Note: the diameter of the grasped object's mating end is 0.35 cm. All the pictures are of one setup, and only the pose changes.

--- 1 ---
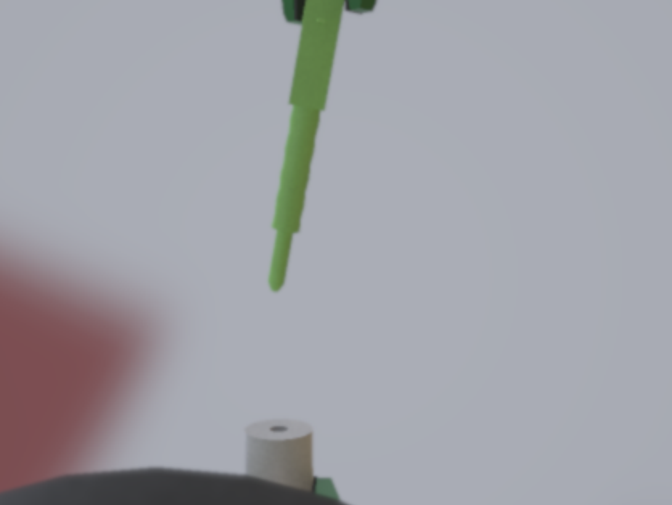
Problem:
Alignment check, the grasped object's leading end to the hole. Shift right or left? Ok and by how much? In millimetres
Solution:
0.6 mm right
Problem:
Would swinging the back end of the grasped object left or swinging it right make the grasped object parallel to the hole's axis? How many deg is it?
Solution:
10° left
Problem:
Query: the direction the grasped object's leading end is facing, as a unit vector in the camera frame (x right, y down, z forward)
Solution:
[-0.18, 0.95, 0.25]

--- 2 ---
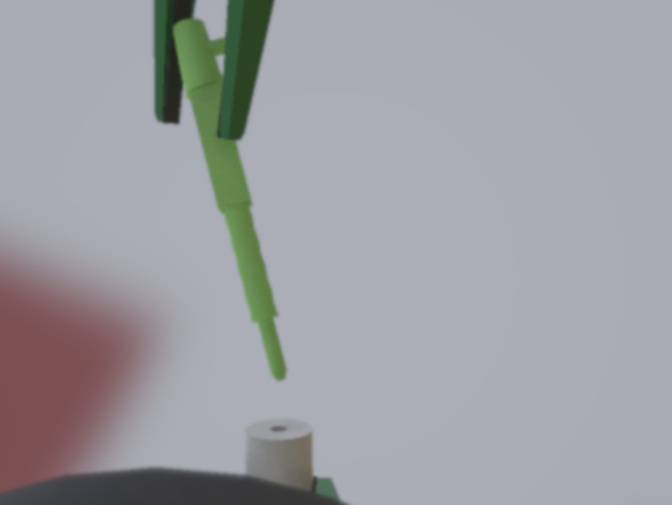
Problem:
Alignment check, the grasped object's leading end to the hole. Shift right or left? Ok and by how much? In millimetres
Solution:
0.6 mm left
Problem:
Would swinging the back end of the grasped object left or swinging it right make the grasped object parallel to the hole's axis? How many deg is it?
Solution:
14° right
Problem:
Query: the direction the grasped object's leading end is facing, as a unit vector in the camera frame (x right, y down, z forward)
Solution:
[0.26, 0.96, -0.13]

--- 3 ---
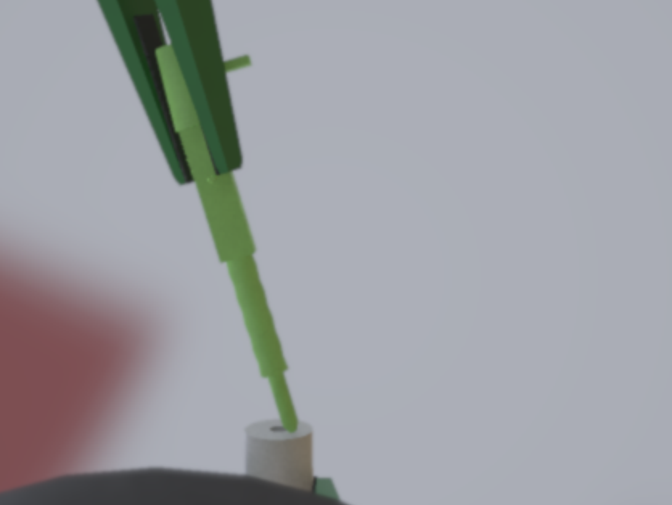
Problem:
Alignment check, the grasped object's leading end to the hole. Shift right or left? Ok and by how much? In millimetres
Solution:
3.0 mm left
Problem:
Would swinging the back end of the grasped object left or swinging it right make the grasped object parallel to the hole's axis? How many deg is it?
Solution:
16° right
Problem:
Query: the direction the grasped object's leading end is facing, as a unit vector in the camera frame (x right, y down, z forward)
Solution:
[0.28, 0.95, 0.17]

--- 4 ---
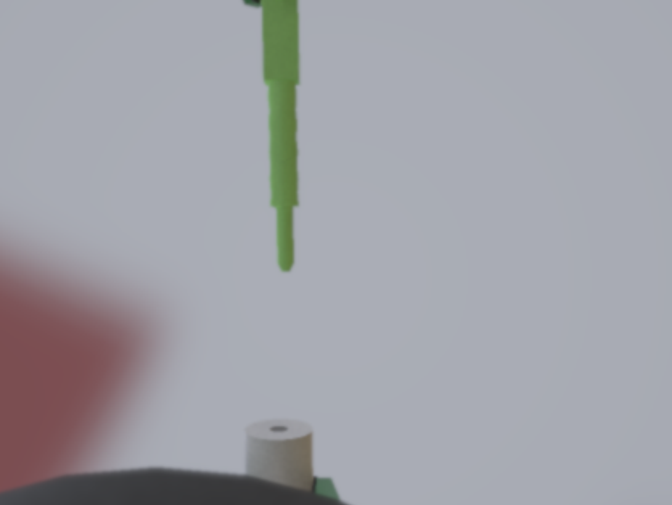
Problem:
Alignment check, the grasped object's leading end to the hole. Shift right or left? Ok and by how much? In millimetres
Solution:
1.7 mm left
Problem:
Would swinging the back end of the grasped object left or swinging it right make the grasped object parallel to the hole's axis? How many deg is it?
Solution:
1° right
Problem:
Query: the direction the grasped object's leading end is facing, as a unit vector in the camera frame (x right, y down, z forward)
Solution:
[0.02, 1.00, 0.05]

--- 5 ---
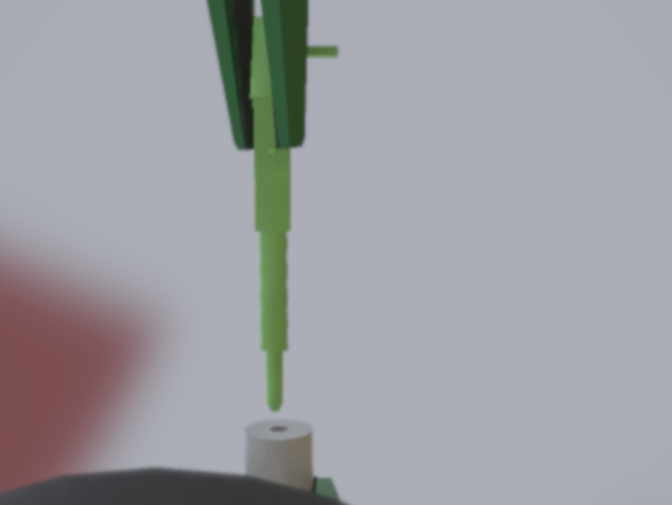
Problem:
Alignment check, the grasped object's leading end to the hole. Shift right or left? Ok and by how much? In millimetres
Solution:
0.8 mm right
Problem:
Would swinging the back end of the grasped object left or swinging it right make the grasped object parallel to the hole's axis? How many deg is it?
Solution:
0°
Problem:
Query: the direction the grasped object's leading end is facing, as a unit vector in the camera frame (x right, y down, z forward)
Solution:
[0.00, 0.99, 0.12]

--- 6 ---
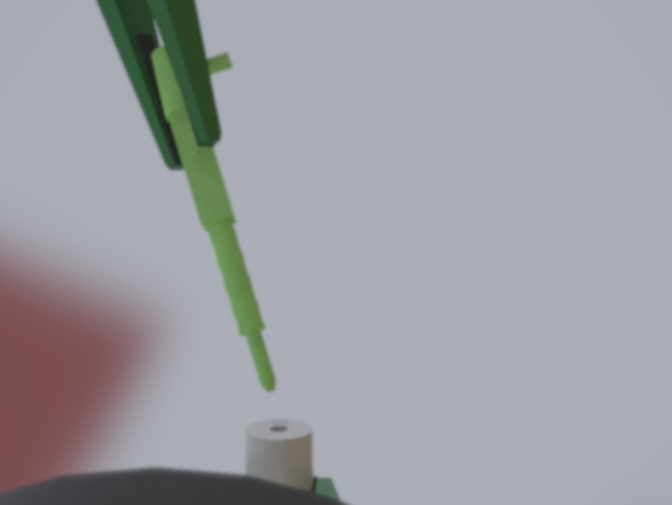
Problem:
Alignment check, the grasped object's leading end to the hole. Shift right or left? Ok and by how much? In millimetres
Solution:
1.6 mm right
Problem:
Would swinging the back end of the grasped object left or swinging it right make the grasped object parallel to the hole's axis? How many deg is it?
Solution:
17° right
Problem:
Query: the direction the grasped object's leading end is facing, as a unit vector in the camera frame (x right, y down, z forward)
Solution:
[0.31, 0.94, -0.16]

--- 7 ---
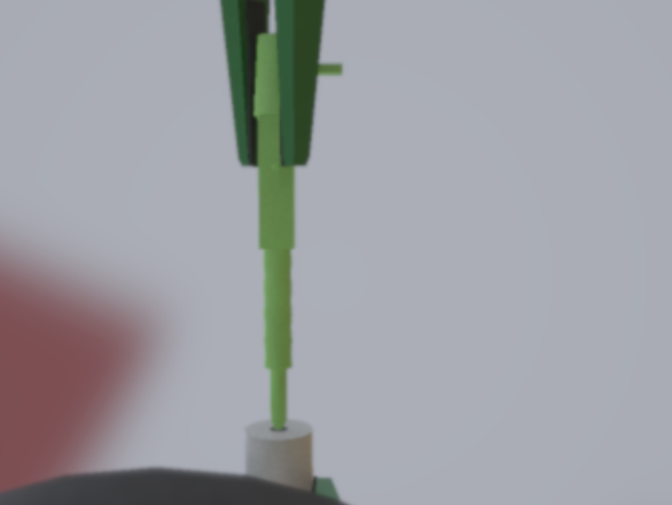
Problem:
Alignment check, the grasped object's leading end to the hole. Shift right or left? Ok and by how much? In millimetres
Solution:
0.0 mm
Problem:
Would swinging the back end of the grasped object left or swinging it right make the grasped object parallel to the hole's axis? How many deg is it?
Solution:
0°
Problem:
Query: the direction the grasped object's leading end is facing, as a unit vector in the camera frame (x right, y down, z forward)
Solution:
[0.00, 0.99, 0.12]
